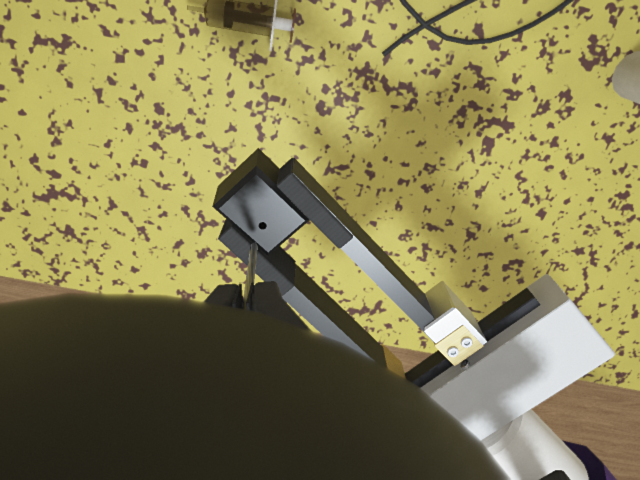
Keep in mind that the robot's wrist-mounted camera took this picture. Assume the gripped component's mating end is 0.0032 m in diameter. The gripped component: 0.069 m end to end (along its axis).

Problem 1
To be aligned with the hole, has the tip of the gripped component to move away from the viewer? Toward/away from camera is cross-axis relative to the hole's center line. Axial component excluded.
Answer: No

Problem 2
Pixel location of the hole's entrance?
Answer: [262, 225]

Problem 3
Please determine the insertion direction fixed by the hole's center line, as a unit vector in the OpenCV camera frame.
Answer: [-0.07, -0.46, 0.88]

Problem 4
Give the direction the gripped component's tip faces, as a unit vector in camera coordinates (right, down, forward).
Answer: [-0.07, -0.39, 0.92]

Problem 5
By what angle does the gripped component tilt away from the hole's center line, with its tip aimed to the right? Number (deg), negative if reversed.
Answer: +1

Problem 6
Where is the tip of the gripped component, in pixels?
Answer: [254, 242]

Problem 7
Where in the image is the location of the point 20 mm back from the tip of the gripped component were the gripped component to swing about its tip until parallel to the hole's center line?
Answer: [252, 266]

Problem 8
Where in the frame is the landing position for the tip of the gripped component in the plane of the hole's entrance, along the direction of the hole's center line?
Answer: [255, 235]

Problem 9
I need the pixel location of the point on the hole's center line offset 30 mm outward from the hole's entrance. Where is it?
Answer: [260, 260]

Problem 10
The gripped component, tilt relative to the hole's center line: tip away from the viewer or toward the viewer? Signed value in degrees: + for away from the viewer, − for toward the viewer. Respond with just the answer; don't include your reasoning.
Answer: +4

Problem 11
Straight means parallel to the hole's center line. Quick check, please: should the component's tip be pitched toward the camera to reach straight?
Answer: Yes

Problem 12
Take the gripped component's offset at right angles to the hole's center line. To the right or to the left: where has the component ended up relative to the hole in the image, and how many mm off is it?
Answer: To the left, 2.9 mm

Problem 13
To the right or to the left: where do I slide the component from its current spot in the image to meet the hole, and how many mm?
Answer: To the right, 2.9 mm

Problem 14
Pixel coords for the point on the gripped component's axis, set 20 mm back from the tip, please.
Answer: [252, 262]
